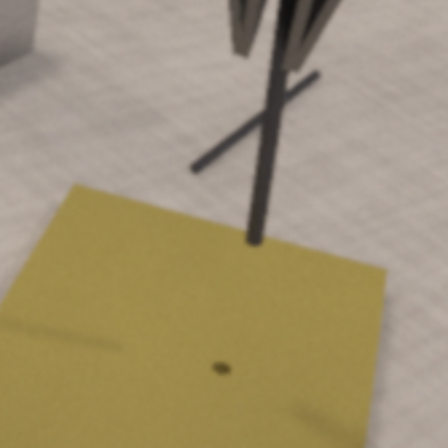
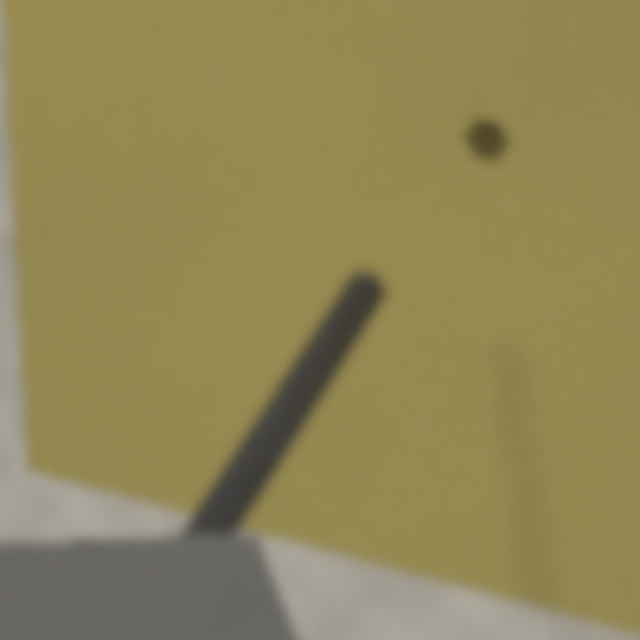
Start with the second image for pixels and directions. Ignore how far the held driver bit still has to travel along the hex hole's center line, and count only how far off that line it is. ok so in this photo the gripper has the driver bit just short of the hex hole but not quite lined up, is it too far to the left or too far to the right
too far to the right
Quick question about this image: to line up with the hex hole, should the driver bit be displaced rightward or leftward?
It should be displaced leftward.
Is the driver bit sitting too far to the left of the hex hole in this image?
No
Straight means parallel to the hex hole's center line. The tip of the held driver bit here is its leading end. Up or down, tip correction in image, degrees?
Down 4°
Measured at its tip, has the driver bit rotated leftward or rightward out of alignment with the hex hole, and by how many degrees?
Leftward, 8°
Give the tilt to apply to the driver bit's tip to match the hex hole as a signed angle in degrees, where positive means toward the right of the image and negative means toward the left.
+8°
